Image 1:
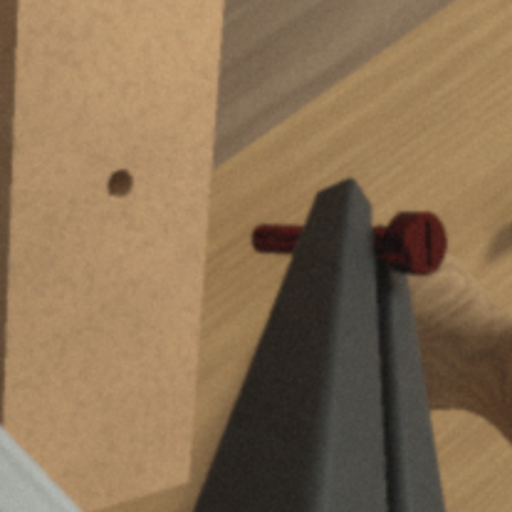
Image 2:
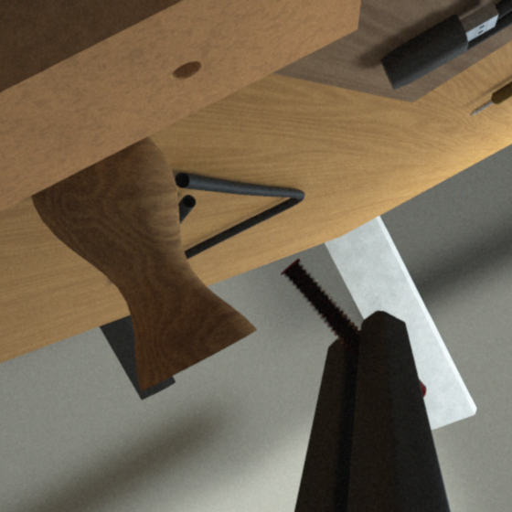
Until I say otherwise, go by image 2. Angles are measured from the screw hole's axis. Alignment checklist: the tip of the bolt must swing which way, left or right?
right
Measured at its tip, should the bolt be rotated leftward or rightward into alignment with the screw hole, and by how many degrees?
Rightward, 13°
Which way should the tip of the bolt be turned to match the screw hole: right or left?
Right
